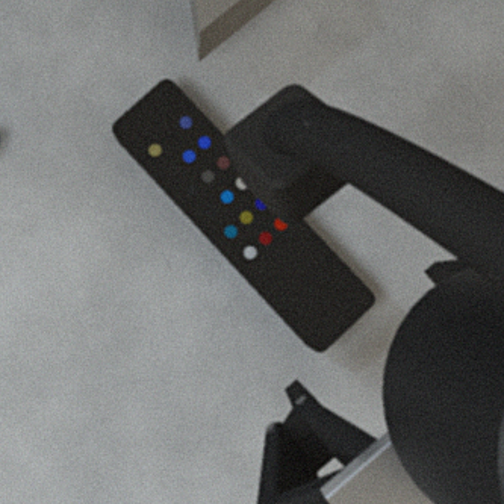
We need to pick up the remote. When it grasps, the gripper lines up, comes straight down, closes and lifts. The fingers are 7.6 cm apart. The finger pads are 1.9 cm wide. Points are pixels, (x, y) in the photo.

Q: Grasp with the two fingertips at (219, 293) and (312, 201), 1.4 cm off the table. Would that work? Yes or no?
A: Yes
